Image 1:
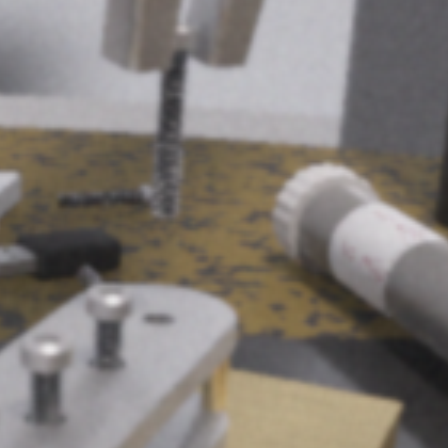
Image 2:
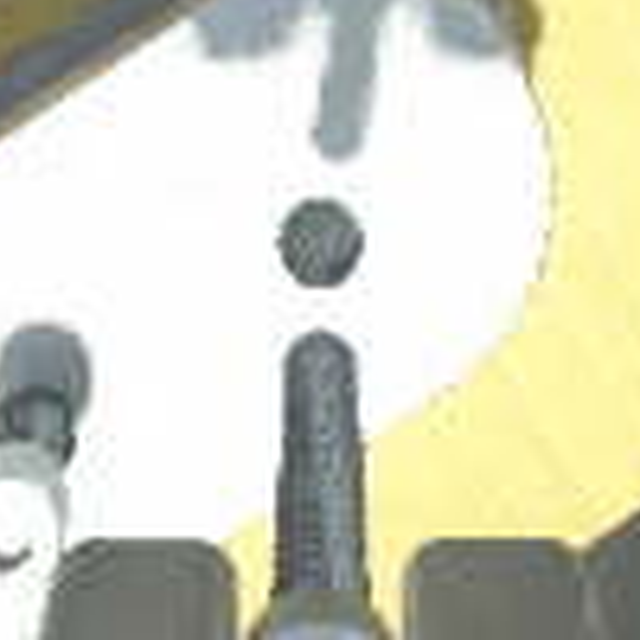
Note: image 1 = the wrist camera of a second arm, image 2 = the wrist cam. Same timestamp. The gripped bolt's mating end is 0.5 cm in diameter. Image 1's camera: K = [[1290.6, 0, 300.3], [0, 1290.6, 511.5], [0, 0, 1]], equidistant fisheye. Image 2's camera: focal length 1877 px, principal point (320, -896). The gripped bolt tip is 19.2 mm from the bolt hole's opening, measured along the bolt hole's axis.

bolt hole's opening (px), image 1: (158, 319)
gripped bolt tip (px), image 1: (164, 214)
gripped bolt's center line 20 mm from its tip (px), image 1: (171, 101)
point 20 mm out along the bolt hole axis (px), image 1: (165, 210)
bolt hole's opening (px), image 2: (320, 243)
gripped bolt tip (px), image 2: (320, 368)
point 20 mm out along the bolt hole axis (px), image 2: (320, 382)
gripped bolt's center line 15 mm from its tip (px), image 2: (320, 503)
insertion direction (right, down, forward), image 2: [0.00, 0.18, 0.98]
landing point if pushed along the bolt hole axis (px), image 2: (320, 237)
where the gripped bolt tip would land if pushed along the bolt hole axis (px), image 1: (157, 318)
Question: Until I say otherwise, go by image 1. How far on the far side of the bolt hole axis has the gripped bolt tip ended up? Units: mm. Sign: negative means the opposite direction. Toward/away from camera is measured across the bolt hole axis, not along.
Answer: 0
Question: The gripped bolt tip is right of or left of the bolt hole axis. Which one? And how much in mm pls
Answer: 0 mm
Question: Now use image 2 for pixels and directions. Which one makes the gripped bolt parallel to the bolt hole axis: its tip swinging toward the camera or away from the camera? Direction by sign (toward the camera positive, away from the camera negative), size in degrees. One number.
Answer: 0
